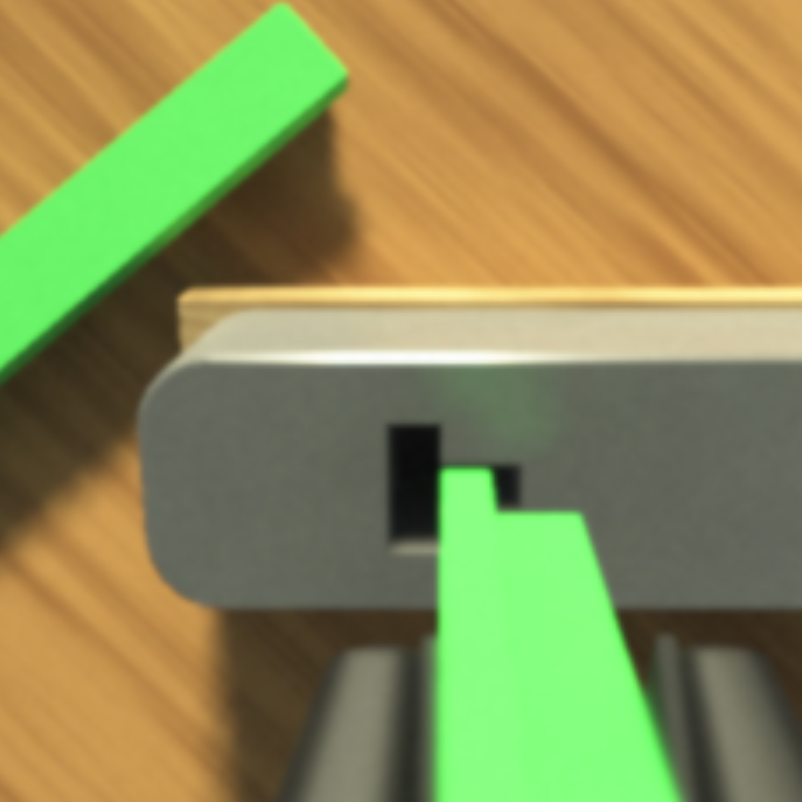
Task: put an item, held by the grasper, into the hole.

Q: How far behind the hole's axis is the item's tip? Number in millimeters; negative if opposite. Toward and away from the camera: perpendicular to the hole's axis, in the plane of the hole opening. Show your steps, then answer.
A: Tip at [510, 534], hole at [454, 489]
Gap along the axis ≈ 12.1 mm
Pushed straight in, it lands at [503, 492]
Its miss has a component of 7.3 px away from the viewer
Scale that way ≈ 11.34 px/mm
Offset = 7.3 / 11.34 = 0.6 mm
So: +0.6
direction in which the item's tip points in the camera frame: [0.00, -0.31, 0.95]
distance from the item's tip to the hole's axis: 4.2 mm
